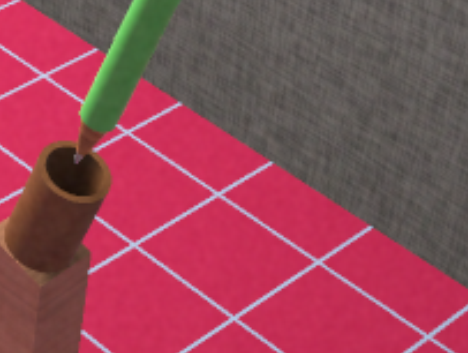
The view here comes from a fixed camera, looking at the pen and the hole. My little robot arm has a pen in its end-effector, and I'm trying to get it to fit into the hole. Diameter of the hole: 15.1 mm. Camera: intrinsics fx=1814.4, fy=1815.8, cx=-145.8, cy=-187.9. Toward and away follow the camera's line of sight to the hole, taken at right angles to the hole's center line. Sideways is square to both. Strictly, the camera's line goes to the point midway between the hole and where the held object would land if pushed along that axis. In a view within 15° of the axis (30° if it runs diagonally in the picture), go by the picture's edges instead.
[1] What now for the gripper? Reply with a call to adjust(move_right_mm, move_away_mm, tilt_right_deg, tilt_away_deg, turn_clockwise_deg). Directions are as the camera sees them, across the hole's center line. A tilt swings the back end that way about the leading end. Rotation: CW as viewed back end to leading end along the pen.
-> adjust(0.7, 1.1, 0, 0, 0)
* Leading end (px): (76, 162)
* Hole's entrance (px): (74, 171)
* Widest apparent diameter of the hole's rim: 63 px
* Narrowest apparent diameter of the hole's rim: 45 px
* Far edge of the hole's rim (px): (84, 151)
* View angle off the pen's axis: 43.5°
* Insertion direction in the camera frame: [-0.23, 0.74, 0.63]
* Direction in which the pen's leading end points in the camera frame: [-0.23, 0.74, 0.63]
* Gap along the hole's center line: 4.3 mm
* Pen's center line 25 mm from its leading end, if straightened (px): (109, 96)
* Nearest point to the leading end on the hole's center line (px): (80, 160)
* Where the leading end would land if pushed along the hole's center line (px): (70, 172)
